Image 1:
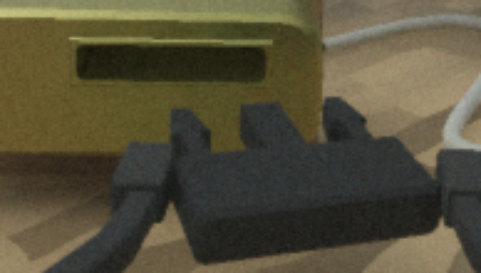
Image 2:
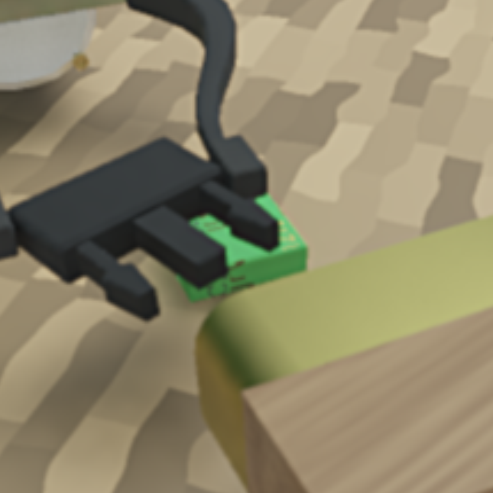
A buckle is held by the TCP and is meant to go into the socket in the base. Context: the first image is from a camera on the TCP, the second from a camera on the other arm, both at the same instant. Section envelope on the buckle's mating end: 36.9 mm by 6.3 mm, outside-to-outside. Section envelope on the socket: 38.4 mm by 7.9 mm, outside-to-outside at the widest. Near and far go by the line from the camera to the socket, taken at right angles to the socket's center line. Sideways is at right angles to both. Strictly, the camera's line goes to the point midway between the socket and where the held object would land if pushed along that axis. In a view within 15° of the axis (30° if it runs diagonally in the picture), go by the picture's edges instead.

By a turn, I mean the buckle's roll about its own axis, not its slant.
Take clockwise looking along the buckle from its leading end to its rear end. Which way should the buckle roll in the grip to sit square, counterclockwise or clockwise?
Clockwise
